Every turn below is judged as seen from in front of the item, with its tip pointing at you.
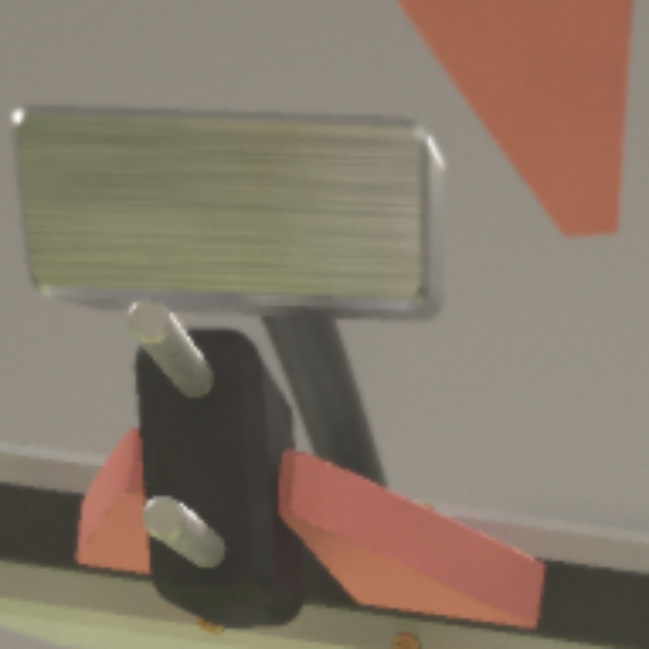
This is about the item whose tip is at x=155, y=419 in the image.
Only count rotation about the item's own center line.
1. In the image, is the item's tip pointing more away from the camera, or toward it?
toward
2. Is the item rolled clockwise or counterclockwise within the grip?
counterclockwise
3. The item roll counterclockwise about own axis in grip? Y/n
yes
